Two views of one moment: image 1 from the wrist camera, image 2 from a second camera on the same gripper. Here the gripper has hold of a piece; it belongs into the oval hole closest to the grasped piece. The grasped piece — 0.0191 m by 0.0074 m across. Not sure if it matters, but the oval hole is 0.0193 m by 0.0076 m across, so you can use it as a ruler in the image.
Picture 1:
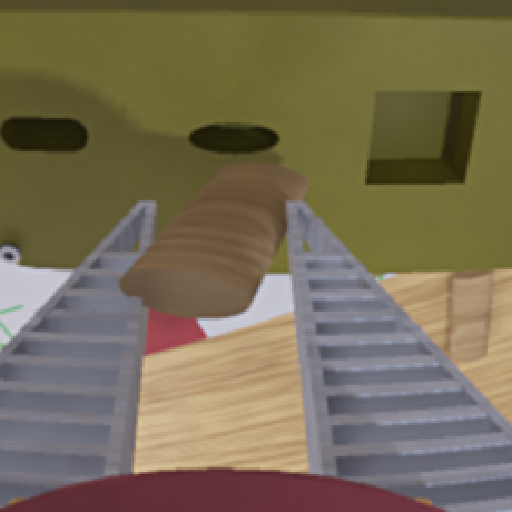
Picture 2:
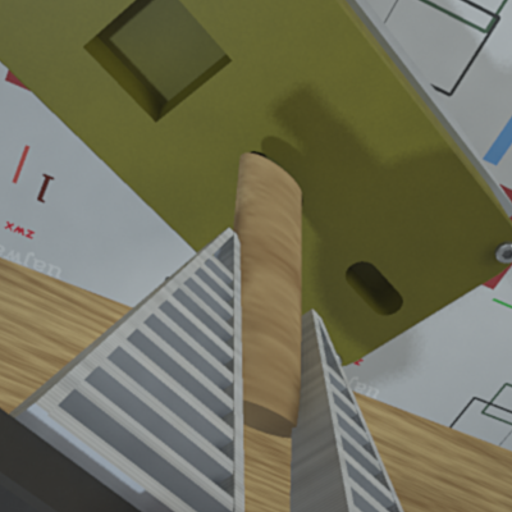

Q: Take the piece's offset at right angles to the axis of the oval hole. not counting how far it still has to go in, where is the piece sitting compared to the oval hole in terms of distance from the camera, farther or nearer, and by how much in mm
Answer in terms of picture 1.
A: farther, 3.7 mm
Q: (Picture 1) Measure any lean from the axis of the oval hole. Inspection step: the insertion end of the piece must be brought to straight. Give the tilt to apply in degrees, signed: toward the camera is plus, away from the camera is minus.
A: 16.2°
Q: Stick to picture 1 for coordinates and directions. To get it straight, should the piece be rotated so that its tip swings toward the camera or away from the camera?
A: Toward the camera
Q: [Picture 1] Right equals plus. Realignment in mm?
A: -5.1 mm
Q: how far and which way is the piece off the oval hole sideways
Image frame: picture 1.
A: 5.1 mm right
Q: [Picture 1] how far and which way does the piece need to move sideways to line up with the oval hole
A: 5.1 mm left
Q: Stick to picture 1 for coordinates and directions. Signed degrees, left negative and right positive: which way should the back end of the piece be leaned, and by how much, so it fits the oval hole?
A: +13.3°
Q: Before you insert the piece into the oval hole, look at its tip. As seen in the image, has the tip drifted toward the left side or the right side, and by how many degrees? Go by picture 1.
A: The right side, 13.3 degrees
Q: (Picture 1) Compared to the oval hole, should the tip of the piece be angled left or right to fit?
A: Left.
